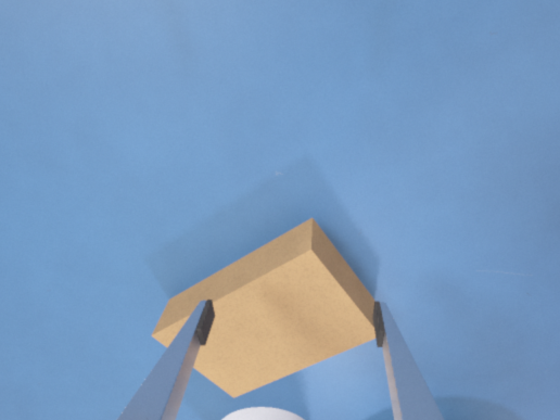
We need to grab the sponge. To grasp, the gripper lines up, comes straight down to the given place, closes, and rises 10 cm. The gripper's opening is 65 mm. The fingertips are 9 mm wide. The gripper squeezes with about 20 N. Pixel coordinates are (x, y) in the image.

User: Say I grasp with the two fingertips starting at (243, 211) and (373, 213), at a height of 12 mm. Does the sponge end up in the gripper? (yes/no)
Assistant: no
